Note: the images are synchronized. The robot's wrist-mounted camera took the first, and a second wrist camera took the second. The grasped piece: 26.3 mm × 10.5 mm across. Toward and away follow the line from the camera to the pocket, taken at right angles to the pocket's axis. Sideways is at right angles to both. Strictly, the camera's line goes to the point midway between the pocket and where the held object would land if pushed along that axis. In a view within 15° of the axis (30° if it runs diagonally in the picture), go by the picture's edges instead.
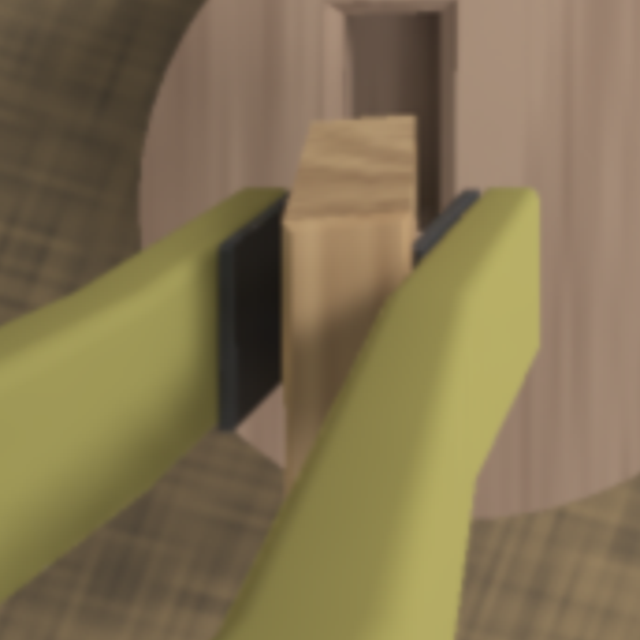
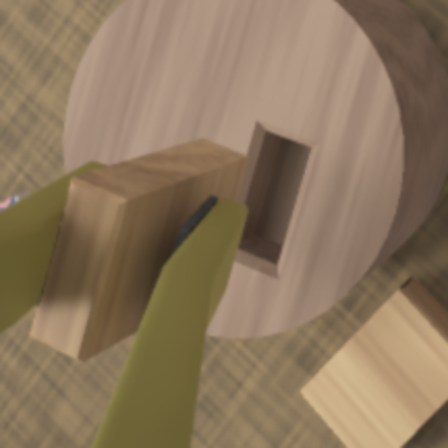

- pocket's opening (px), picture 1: (390, 127)
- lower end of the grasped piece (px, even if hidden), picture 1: (364, 240)
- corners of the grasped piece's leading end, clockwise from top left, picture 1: (319, 127), (407, 121), (409, 352), (320, 361)
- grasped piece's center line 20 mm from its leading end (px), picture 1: (356, 301)
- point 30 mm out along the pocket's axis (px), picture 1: (368, 196)
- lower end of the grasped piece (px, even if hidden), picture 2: (209, 211)
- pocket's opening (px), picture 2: (267, 199)
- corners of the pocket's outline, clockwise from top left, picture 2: (262, 131), (308, 149), (273, 268), (227, 249)
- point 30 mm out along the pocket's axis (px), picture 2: (199, 235)
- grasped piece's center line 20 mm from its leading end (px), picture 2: (146, 239)
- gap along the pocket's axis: 29.3 mm
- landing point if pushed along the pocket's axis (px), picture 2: (275, 179)
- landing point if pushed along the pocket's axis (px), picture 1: (386, 166)
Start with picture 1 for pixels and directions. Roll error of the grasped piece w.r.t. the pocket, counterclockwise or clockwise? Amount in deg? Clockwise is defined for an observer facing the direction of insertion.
1 degree counterclockwise
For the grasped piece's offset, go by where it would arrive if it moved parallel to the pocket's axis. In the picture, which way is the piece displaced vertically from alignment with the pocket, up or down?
Down
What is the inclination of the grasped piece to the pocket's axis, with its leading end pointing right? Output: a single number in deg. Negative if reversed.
-3
